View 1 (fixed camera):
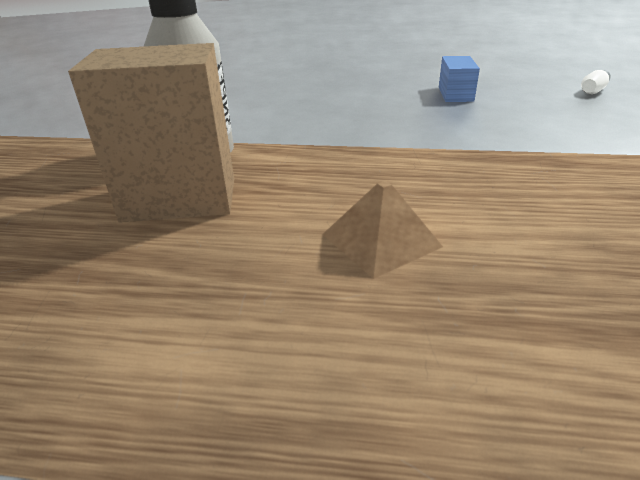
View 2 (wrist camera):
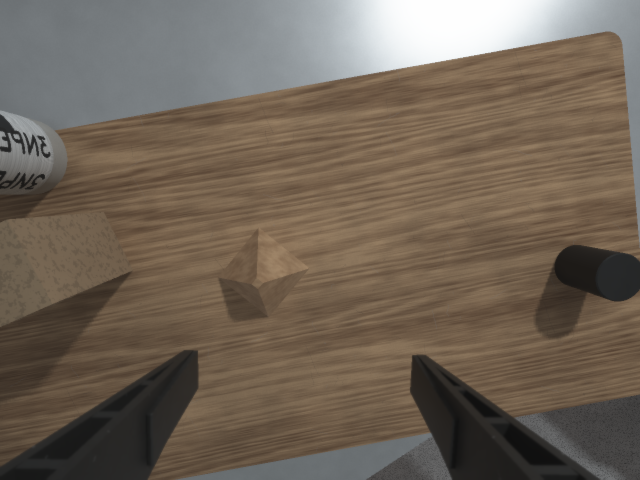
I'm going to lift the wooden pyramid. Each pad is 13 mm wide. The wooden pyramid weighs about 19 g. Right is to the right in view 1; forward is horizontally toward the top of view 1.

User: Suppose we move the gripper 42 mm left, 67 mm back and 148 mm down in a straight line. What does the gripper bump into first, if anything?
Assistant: Nothing
